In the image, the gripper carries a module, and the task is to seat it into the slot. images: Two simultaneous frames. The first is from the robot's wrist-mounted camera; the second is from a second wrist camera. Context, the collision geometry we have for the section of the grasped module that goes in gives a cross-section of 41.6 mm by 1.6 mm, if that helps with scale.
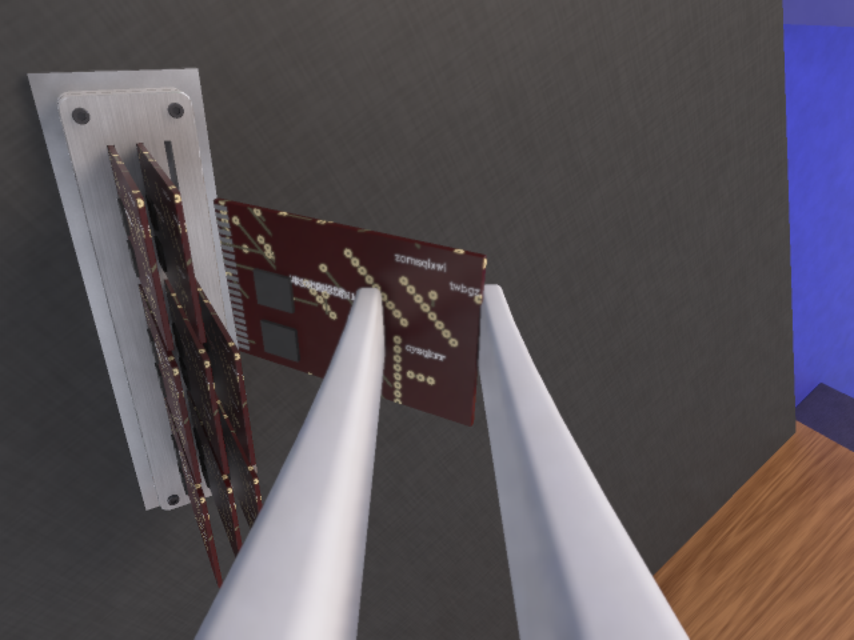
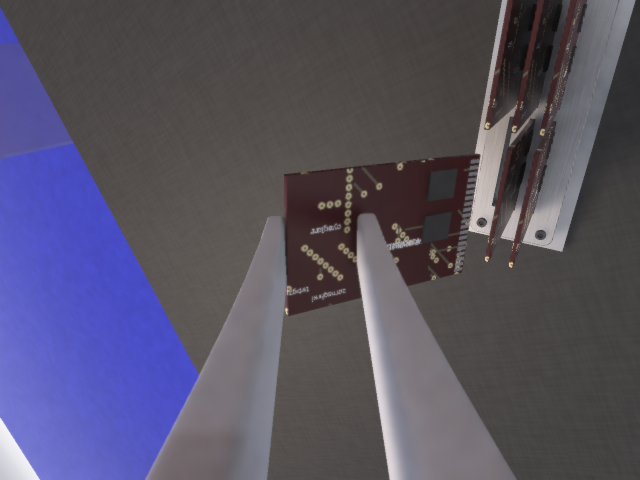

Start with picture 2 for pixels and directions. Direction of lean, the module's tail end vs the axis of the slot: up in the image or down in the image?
up

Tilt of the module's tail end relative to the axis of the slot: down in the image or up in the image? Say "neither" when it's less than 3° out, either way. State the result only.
neither

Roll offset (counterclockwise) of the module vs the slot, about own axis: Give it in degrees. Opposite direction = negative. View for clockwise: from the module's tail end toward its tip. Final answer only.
2

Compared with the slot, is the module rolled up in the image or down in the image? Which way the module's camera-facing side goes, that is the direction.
up

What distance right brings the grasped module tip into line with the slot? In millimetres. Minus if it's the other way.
-1

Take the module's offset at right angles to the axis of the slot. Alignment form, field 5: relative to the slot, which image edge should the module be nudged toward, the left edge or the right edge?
Left edge

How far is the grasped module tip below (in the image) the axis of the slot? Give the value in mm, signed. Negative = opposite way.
1

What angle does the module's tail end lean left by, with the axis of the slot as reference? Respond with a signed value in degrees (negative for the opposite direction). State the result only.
34

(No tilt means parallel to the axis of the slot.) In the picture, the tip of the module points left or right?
right
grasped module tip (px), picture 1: [228, 279]
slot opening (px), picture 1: [178, 204]
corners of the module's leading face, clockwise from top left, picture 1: [212, 200], [217, 198], [242, 347], [238, 350]
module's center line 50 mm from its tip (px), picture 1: [408, 328]
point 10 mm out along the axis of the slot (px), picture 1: [184, 212]
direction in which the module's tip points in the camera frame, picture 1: [-0.90, -0.24, 0.36]
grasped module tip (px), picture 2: [469, 215]
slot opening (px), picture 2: [502, 163]
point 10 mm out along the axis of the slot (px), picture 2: [498, 168]
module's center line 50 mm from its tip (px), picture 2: [338, 240]
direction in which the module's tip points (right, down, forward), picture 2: [0.89, -0.16, 0.42]
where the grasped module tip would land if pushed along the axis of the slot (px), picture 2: [505, 165]
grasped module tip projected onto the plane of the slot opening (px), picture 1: [174, 203]
